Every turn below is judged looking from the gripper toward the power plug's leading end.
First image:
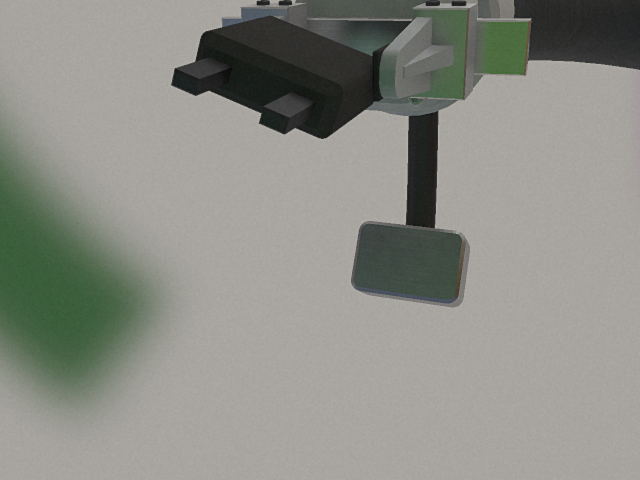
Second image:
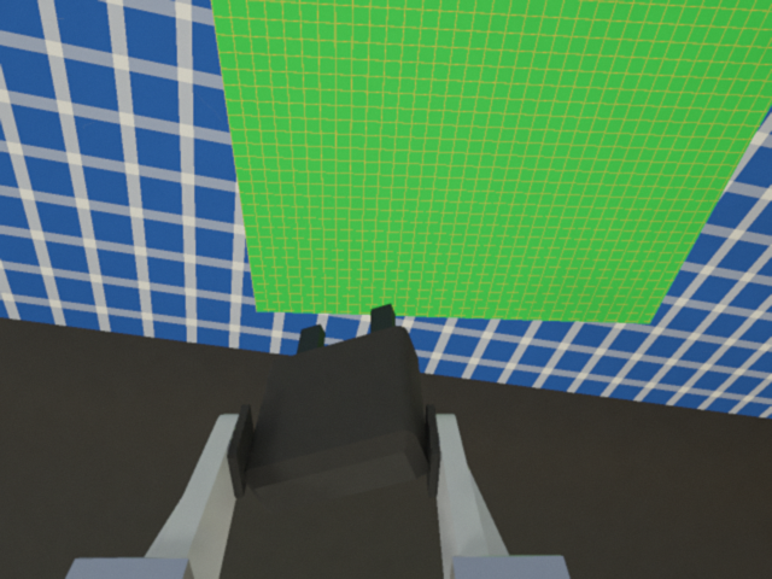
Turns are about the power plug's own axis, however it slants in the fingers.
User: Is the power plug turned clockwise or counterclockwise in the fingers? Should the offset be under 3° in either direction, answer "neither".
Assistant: counterclockwise

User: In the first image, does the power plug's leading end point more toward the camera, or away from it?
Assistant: toward

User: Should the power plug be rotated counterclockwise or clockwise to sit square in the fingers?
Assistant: clockwise
